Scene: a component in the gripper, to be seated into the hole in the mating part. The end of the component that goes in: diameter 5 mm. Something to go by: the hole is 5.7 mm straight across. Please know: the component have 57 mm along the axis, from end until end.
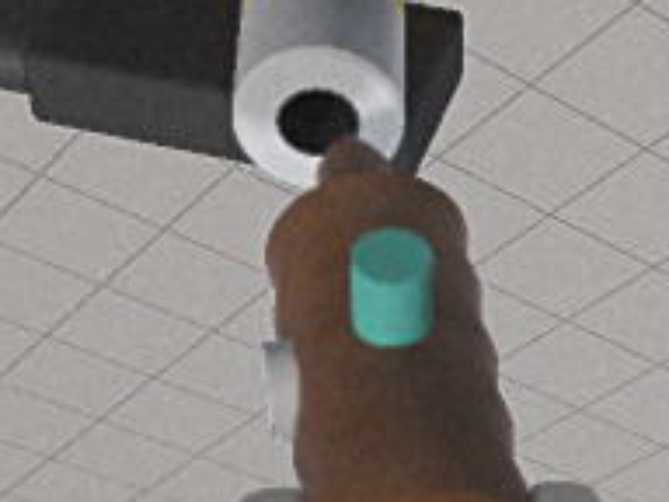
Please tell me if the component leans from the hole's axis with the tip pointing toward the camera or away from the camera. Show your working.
If it were straight, the component would be seen about 38° from end-on
It's seen about 41° from end-on
Its tail end leans 41 - 38 = 3° away from the camera, so its tip points toward the camera
=> Toward
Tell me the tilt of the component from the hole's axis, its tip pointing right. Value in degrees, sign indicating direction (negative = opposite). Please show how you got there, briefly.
Tip at [348, 150]
20 mm back along its center line: [389, 372]
If it were straight, that would be at [343, 362]
The difference has a component of 47.4 px right
At about 16.91 px/mm, that's 47.4 / 16.91 = 2.8 mm
Its tail end leans asin(2.8 / 20) = 8° that way, so its tip points left
=> -8
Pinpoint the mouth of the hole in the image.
[318, 123]
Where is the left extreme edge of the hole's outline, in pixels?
[275, 121]
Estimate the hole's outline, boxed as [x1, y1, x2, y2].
[276, 88, 360, 157]
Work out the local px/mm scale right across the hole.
15.0
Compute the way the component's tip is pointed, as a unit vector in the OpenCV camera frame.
[-0.15, -0.79, 0.59]
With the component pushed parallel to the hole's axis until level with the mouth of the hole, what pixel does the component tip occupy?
[349, 123]
